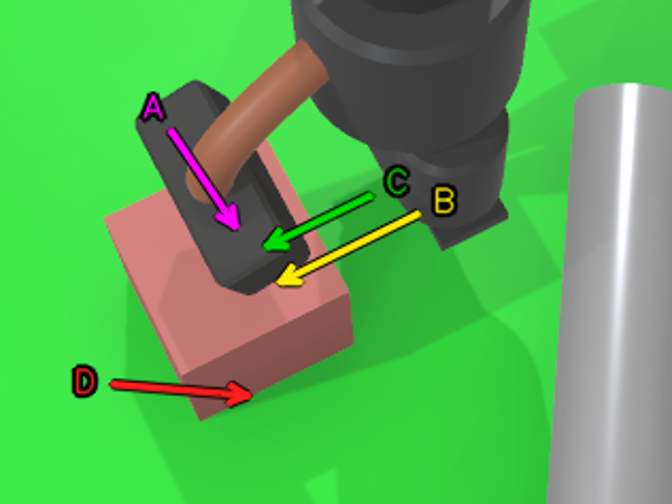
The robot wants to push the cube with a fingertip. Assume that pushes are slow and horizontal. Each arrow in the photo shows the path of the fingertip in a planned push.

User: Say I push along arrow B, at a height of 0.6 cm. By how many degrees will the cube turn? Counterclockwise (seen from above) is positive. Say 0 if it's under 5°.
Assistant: 0
